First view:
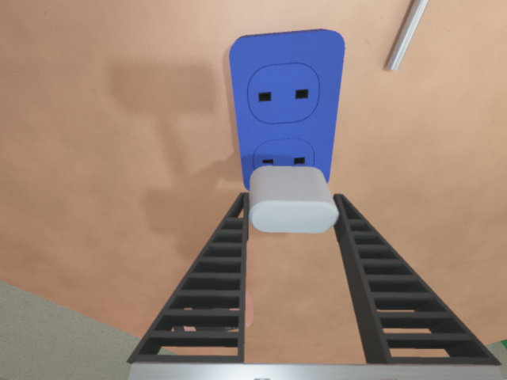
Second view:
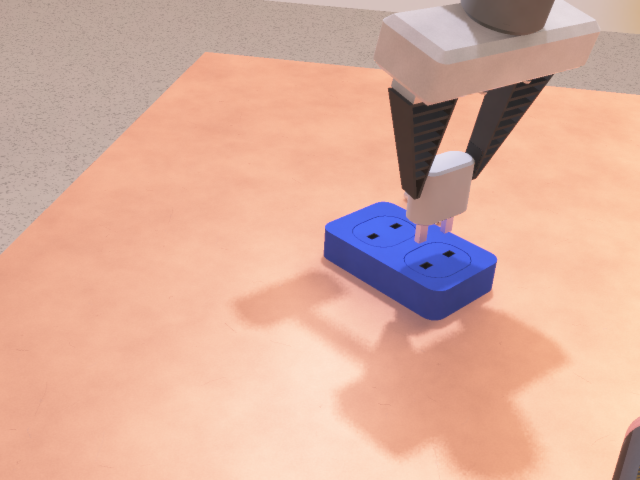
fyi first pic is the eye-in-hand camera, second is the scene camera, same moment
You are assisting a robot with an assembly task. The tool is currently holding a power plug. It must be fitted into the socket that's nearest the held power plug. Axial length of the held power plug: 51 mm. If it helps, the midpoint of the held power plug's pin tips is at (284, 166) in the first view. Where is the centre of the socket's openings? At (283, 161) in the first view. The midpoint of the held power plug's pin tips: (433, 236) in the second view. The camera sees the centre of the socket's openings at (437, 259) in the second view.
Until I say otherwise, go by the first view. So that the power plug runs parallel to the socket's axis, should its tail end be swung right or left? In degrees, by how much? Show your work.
Leading end at (284, 166)
50 mm back along its center line: (293, 218)
If it were straight, that would be at (294, 218)
The difference has a component of 0.9 px left
At about 2.11 px/mm, that's 0.9 / 2.11 = 0.4 mm
Its tail end leans asin(0.4 / 50) = 0° that way
So: 0°

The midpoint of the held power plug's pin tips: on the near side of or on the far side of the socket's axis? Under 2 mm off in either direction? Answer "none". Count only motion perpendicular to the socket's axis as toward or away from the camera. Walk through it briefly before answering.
The first view: leading end at (284, 166), socket at (283, 161)
The second view: leading end at (433, 236), socket at (437, 259)
Let g be the gap along the axis, d the offset away from the first view's camera, and s the offset to the right in the first view
s ≈ -0.2 mm
In the first view it looks 2.7 mm out along the axis: 0.49 g + 0.87 d = 2.7
In the second view it looks 13.6 mm out along the axis: 0.86 g - 0.22 d + 0.46 s = 13.6
Solving: g = 14.6 mm, d = -5.1 mm
So: near side

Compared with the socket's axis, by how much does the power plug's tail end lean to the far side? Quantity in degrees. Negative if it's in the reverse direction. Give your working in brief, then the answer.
Leading end at (284, 166)
50 mm back along its center line: (293, 218)
If it were straight, that would be at (294, 218)
The difference has a component of 0.4 px to the far side
At about 1.56 px/mm, that's 0.4 / 1.56 = 0.3 mm
Its tail end leans asin(0.3 / 50) = 0° that way
So: 0

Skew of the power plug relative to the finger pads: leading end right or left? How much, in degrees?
right, 1°

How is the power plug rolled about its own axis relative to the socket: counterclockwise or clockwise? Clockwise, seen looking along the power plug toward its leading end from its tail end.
clockwise

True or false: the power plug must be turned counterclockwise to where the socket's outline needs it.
True

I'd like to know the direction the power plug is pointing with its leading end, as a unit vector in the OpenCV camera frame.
[0.01, -0.58, 0.81]

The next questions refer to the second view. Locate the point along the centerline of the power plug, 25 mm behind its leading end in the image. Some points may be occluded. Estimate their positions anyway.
(438, 200)

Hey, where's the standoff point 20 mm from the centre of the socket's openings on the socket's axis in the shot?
(441, 231)

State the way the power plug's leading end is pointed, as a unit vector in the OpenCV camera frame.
[-0.05, 0.86, 0.52]

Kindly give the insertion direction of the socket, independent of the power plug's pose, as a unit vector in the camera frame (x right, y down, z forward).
[-0.05, 0.86, 0.51]

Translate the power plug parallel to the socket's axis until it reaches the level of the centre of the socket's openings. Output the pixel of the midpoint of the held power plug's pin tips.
(430, 256)

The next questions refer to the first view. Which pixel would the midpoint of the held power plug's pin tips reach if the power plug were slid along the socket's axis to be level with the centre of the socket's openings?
(282, 155)
